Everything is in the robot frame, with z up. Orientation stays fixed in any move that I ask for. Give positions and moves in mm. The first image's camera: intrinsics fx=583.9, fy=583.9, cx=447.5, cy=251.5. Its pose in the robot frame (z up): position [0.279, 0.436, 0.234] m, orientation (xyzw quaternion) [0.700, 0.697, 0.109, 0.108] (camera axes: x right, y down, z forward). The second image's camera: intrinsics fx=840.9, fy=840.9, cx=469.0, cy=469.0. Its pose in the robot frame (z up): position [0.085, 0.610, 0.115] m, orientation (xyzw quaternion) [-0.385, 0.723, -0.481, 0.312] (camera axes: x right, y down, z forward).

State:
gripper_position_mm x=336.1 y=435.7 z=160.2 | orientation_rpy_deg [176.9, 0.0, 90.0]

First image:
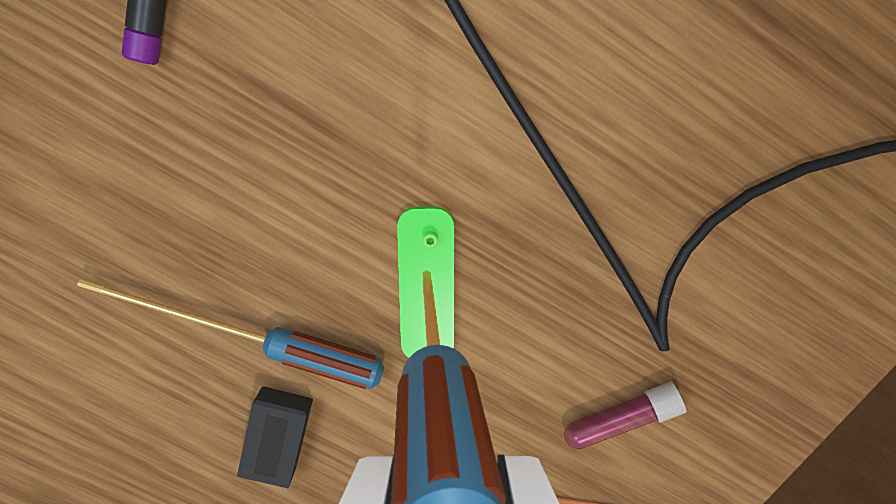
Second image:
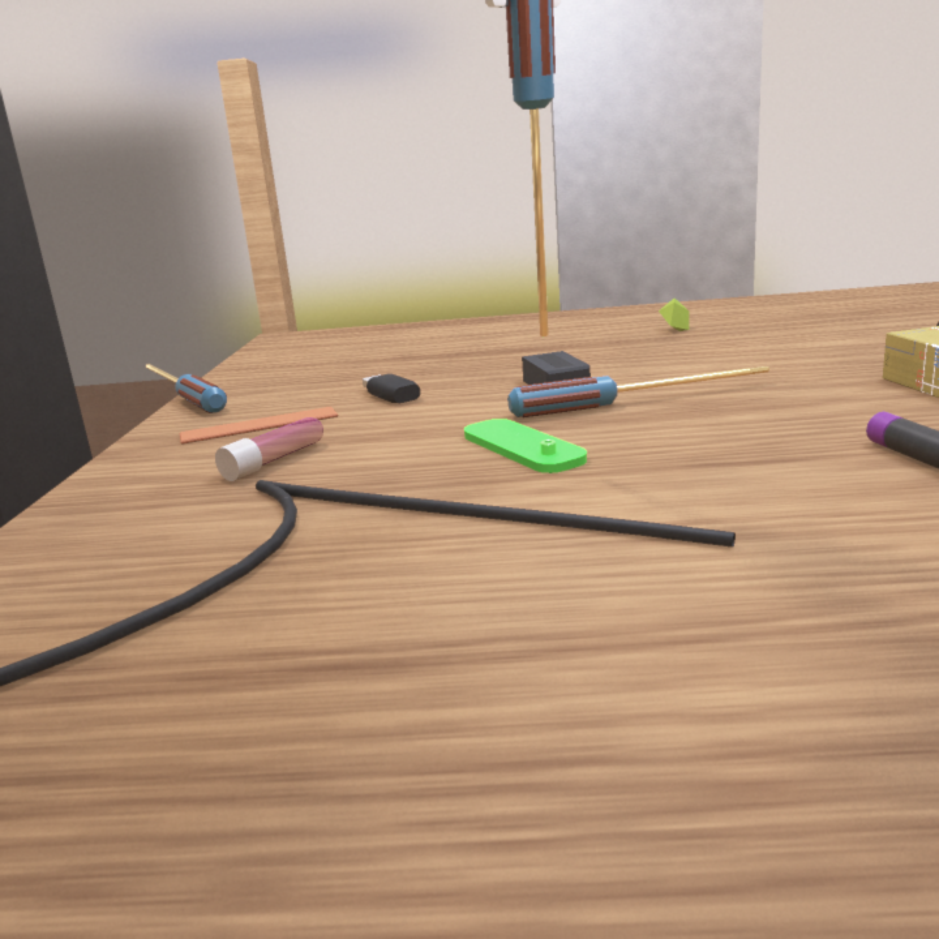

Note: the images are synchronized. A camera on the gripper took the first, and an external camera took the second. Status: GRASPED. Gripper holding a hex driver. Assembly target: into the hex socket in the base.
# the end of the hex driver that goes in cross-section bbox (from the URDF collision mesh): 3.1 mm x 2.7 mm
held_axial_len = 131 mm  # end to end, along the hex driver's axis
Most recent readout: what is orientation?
[176.9, 0.0, 90.0]
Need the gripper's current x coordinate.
336.1
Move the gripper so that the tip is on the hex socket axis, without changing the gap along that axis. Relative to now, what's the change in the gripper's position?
x=1.2 y=0.0 z=0.0
